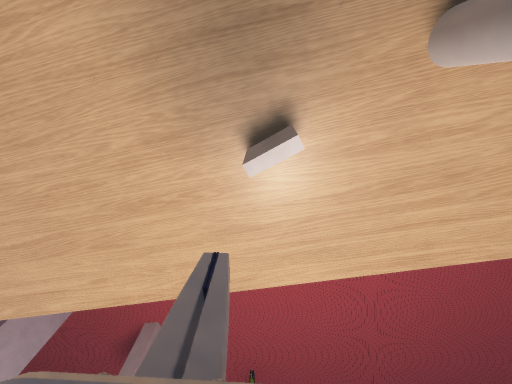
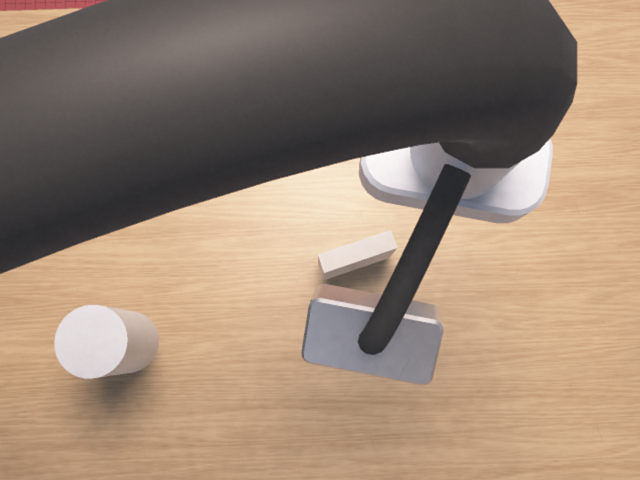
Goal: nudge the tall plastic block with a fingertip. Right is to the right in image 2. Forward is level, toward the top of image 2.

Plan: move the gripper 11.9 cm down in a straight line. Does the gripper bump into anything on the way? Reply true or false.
false
